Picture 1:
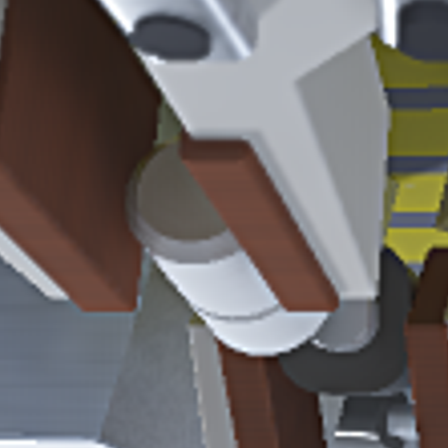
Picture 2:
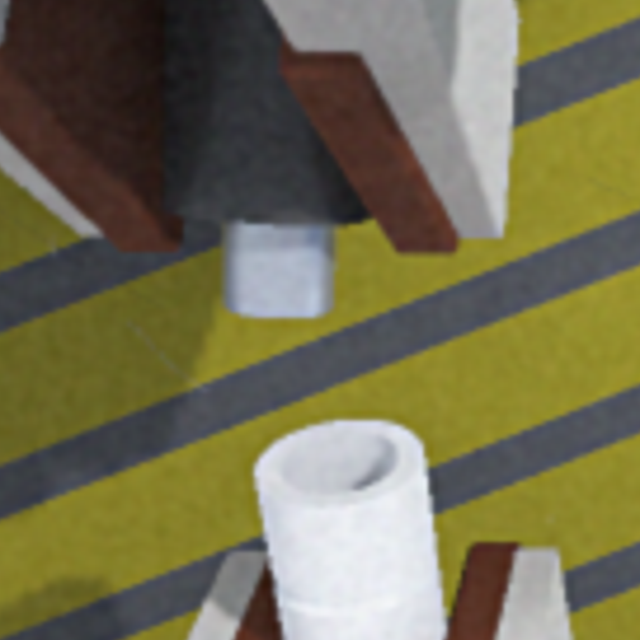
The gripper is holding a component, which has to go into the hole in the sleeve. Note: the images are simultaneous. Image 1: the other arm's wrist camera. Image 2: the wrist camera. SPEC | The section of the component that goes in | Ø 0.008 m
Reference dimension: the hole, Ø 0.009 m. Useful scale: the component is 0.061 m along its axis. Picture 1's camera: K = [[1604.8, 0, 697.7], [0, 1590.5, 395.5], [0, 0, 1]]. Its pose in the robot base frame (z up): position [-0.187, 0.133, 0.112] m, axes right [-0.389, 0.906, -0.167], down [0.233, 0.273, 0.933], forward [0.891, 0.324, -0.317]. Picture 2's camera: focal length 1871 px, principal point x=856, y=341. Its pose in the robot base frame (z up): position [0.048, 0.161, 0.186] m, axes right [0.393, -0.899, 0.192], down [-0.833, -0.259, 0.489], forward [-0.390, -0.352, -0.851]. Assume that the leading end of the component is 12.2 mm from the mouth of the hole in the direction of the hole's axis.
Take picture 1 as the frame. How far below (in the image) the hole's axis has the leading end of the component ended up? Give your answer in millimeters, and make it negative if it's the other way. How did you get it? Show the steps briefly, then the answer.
Leading end at x=333, y=311, hole at x=268, y=294
Gap along the axis ≈ 12.2 mm
Pushed straight in, it lands at x=307, y=267
Its miss has a component of 26.3 px toward the top of the picture
Scale that way ≈ 9.37 px/mm
Offset = 26.3 / 9.37 = 2.8 mm
=> -2.8
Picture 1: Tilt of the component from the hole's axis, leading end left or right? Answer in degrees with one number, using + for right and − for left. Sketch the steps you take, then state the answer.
Leading end at x=333, y=311
50 mm back along its center line: x=385, y=335
If it were straight, that would be at x=413, y=443
The difference has a component of 30.8 px left
At about 7.33 px/mm, that's 30.8 / 7.33 = 4.2 mm
Its tail end leans asin(4.2 / 50) = 5° that way, so its leading end points right
=> 5
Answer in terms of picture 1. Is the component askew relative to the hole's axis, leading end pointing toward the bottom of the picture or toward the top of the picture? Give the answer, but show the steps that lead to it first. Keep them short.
Leading end at x=333, y=311
50 mm back along its center line: x=385, y=335
If it were straight, that would be at x=413, y=443
The difference has a component of 103.3 px toward the top of the picture
At about 6.91 px/mm, that's 103.3 / 6.91 = 14.9 mm
Its tail end leans asin(14.9 / 50) = 17° that way, so its leading end points toward the bottom of the picture
=> Down
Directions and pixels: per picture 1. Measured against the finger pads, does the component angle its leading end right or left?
Right
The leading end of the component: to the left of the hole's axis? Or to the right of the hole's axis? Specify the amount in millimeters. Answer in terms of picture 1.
3.6 mm right
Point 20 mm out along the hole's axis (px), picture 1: x=314, y=360
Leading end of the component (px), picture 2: x=279, y=308
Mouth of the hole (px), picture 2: x=340, y=462
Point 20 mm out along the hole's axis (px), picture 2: x=304, y=231
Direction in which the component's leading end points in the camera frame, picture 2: [-0.08, 0.98, 0.20]
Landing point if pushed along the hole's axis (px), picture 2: x=301, y=443
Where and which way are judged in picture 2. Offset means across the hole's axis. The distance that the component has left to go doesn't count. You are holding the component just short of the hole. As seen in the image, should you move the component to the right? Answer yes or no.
Yes
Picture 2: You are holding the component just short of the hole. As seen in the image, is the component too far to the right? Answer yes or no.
No
